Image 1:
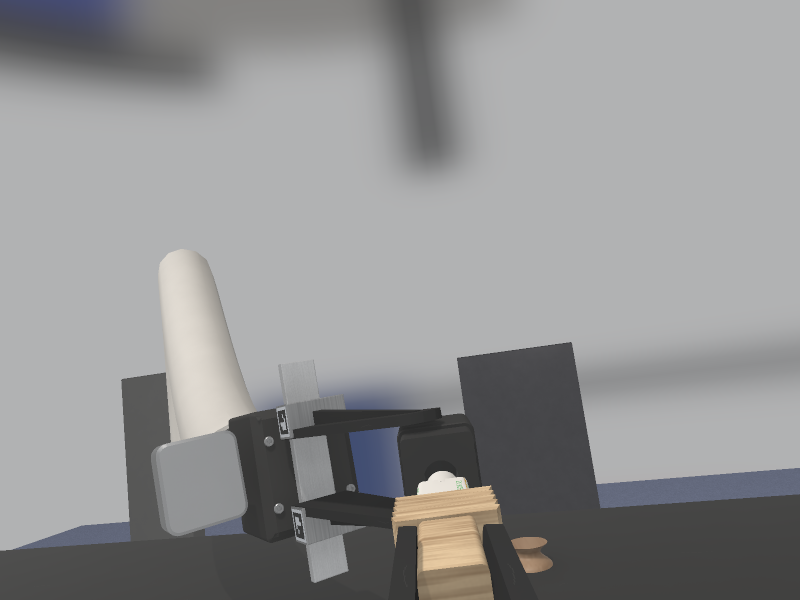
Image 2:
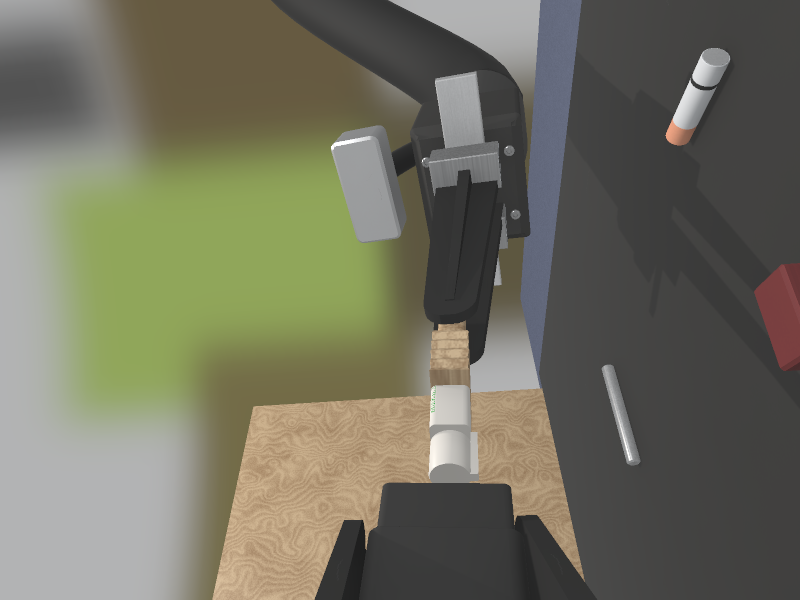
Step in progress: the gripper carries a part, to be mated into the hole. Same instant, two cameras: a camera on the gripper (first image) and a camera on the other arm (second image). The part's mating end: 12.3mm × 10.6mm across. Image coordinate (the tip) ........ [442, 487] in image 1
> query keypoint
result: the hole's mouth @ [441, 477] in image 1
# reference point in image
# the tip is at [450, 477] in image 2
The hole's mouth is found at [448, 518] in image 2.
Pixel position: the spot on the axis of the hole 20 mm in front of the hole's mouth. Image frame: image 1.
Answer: [443, 494]

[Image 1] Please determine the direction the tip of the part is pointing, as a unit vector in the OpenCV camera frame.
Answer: [0.04, 0.07, 1.00]

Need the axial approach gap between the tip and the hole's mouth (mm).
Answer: 12 mm

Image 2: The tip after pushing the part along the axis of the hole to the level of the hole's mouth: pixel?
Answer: [449, 519]

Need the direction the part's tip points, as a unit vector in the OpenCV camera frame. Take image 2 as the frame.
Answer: [-0.09, 0.55, -0.83]

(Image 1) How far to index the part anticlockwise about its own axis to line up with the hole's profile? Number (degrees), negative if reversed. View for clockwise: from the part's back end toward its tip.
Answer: 0

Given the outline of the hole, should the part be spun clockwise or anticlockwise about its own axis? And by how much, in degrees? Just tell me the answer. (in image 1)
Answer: 0 degrees

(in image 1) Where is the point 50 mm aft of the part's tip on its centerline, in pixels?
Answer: [449, 545]

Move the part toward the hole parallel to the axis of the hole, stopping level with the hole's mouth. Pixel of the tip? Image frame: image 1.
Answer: [441, 478]

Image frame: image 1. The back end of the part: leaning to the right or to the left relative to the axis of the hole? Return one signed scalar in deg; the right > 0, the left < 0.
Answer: 0

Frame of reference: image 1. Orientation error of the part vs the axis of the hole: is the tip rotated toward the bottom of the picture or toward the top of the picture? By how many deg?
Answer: 0 degrees

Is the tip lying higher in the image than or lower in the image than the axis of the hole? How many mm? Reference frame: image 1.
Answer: 0 mm
